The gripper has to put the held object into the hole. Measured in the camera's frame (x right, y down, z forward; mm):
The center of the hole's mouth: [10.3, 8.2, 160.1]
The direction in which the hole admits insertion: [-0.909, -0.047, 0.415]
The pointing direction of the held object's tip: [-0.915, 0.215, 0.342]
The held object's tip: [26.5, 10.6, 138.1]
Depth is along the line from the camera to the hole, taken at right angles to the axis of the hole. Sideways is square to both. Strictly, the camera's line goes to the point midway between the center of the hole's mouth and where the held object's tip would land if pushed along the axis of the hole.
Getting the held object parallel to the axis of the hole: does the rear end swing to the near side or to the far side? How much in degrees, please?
near side, 3°
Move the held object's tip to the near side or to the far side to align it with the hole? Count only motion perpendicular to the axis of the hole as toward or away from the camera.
far side
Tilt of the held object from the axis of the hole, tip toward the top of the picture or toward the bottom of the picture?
down
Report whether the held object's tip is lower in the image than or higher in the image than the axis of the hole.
lower
